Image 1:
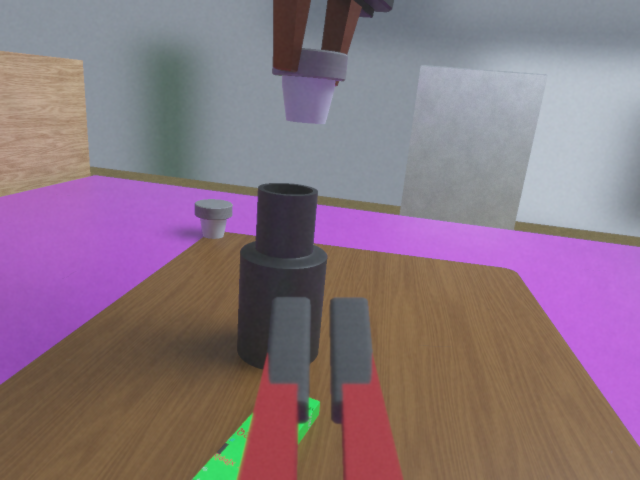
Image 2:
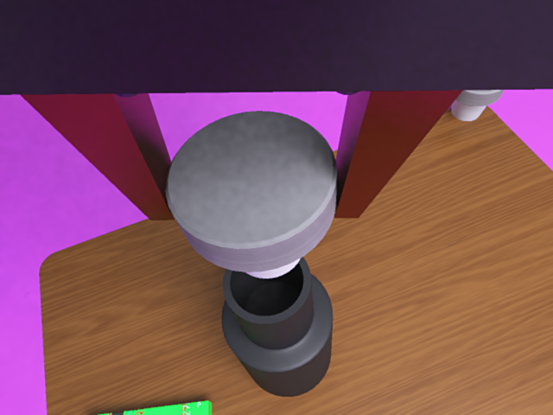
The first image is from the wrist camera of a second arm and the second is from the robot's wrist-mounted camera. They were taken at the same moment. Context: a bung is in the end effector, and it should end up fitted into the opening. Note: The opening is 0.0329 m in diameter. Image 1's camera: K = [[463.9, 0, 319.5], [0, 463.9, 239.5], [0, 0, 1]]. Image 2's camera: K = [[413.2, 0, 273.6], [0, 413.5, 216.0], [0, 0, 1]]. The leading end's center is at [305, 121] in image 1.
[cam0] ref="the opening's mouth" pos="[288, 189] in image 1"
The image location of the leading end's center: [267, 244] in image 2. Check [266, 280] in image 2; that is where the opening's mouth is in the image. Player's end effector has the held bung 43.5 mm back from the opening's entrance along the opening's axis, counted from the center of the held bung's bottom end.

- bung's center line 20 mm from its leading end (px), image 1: [308, 88]
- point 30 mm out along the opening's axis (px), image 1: [291, 142]
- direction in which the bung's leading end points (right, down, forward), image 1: [-0.08, 0.95, 0.30]
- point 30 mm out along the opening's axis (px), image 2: [257, 248]
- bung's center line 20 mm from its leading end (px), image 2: [260, 213]
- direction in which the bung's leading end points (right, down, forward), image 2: [0.10, 0.53, 0.84]
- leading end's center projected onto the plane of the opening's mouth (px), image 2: [279, 292]
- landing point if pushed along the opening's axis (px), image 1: [300, 189]
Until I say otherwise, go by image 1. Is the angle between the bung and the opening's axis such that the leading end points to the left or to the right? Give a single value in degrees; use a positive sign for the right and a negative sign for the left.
0
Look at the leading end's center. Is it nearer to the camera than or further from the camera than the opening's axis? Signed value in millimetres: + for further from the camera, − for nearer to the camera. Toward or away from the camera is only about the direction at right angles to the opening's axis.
1.7
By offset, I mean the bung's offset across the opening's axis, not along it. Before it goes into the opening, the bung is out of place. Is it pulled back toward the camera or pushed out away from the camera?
Pushed out
